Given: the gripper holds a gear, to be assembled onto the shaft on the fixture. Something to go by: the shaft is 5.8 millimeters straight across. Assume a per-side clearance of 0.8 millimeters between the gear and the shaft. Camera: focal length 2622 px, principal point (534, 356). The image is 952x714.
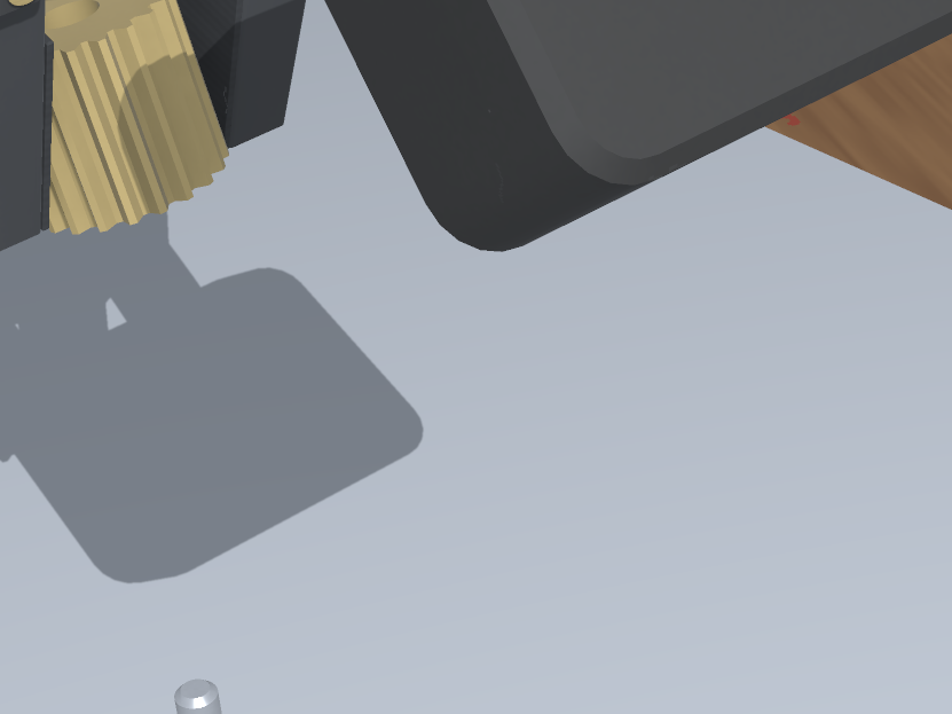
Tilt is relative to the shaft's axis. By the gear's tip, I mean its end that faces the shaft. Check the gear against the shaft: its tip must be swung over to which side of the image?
Left

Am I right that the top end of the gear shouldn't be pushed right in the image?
No

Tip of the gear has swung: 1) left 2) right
2

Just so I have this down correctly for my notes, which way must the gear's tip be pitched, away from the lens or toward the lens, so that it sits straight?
Away

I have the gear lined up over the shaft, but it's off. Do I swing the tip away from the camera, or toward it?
Away from the camera.

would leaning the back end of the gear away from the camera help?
no

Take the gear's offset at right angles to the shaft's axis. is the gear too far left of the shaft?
no
